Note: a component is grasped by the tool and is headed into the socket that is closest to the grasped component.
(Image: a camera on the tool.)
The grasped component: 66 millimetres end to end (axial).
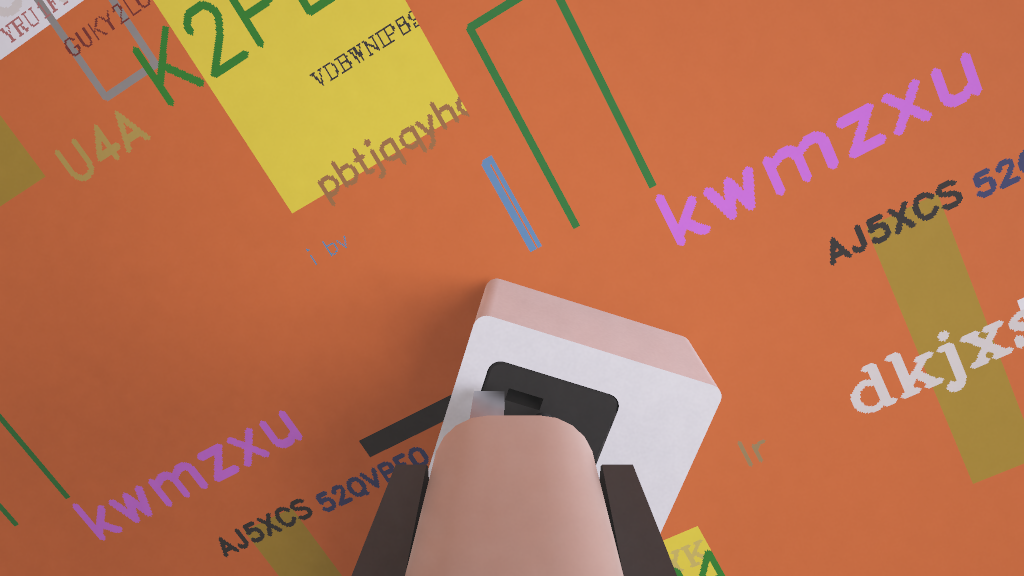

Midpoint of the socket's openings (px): (538, 431)

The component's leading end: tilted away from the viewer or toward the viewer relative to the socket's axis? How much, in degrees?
3° away
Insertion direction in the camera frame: [0.05, -0.28, 0.96]

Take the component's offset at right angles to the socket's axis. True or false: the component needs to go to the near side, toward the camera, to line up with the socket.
False

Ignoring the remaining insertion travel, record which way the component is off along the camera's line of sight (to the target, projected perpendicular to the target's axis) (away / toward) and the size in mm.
Toward, 3 mm
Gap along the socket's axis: 2 mm

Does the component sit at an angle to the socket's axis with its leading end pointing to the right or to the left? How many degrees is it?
2° left
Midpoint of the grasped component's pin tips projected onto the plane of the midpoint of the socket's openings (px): (514, 416)
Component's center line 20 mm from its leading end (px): (514, 472)

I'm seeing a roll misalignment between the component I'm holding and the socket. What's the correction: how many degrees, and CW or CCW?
17° CW
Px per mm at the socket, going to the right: 4.7
